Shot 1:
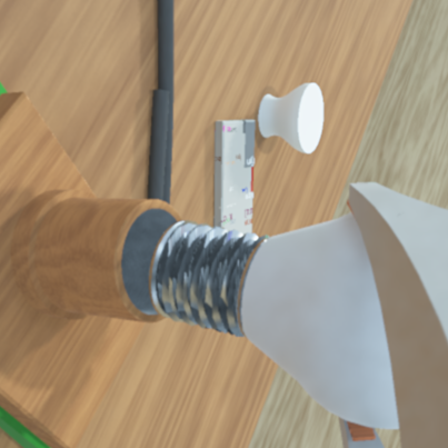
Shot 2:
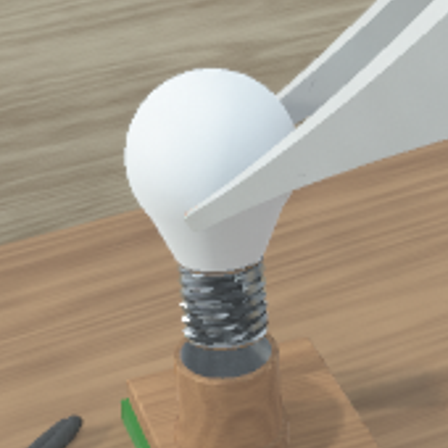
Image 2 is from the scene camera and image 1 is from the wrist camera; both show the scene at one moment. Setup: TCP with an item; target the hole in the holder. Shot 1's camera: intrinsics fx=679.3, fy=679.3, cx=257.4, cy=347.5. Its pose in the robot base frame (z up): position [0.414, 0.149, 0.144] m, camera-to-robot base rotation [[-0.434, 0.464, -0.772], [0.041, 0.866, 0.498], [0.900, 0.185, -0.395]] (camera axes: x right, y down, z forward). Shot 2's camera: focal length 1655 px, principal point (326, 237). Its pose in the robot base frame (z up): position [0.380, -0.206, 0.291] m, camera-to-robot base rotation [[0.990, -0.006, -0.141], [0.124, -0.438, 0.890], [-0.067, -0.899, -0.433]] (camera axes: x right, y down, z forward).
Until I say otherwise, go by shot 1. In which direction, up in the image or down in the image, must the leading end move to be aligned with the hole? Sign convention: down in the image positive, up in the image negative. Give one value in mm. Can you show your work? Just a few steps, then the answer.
Leading end at (174, 269), hole at (156, 262)
Gap along the axis ≈ 5.7 mm
Pushed straight in, it lands at (156, 267)
Its miss has a component of 5.6 px down in the image
Scale that way ≈ 3.89 px/mm
Offset = 5.6 / 3.89 = 1.4 mm
Answer: -1.4
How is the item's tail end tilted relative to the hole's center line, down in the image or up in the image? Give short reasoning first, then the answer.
Leading end at (174, 269)
50 mm back along its center line: (361, 311)
If it were straight, that would be at (359, 285)
The difference has a component of 26.5 px down in the image
At about 4.49 px/mm, that's 26.5 / 4.49 = 5.9 mm
Its tail end leans asin(5.9 / 50) = 7° that way, so its leading end points up in the image
Answer: down
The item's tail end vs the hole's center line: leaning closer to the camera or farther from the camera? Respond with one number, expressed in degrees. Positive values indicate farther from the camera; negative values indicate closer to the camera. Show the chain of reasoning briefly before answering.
If it were straight, the item would be seen about 54° from end-on
It's seen about 59° from end-on
Its tail end leans 59 - 54 = 5° farther from the camera, so its leading end points closer to the camera
Answer: 5
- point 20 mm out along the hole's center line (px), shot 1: (221, 267)
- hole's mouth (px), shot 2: (225, 351)
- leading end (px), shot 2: (226, 333)
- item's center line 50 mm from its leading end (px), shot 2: (214, 176)
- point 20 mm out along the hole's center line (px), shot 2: (221, 295)
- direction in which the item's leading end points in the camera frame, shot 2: [0.05, 0.92, 0.39]
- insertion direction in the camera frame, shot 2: [0.03, 0.85, 0.52]
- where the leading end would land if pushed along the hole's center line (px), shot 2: (227, 348)
